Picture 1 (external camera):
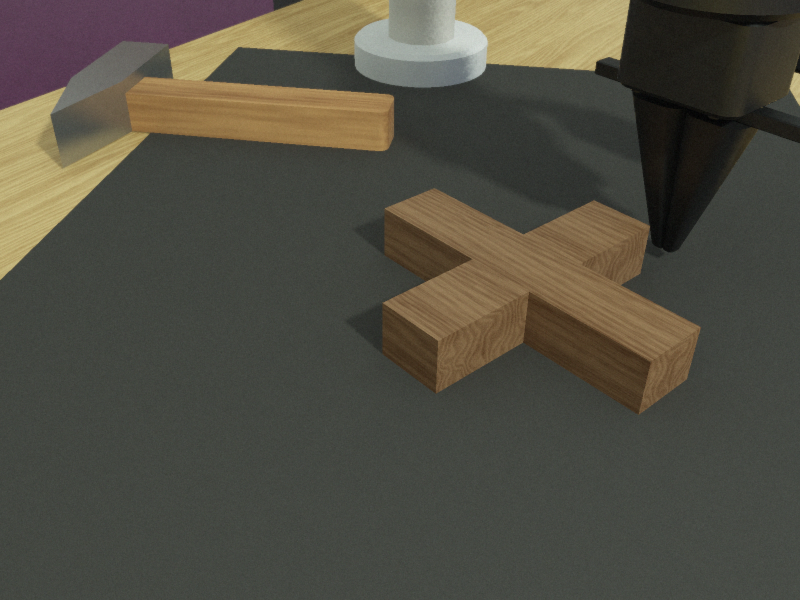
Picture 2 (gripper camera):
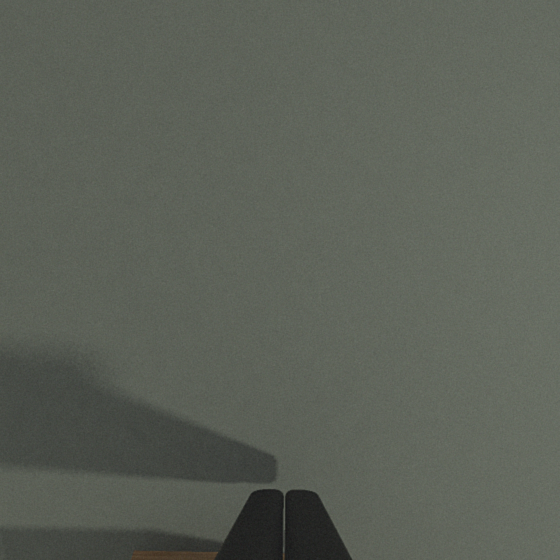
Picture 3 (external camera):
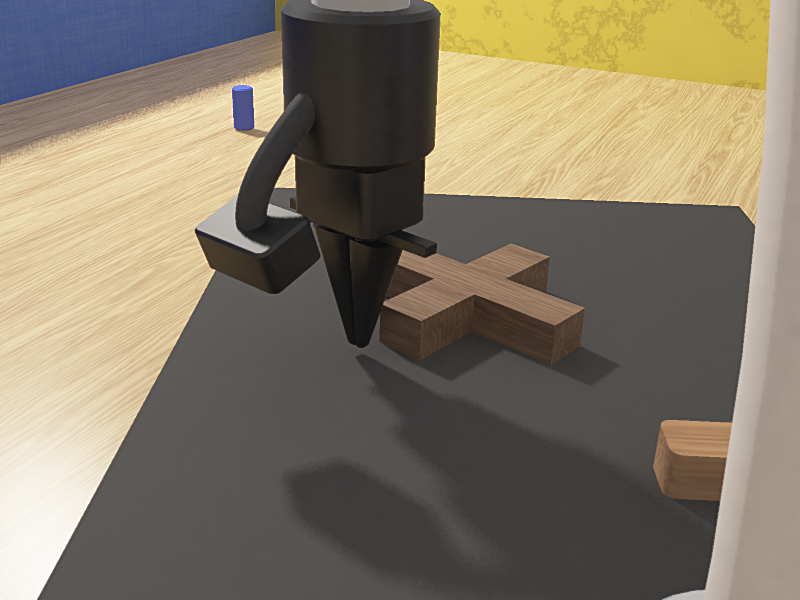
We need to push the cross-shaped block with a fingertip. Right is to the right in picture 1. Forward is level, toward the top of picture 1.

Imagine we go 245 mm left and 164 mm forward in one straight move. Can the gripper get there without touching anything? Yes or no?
No
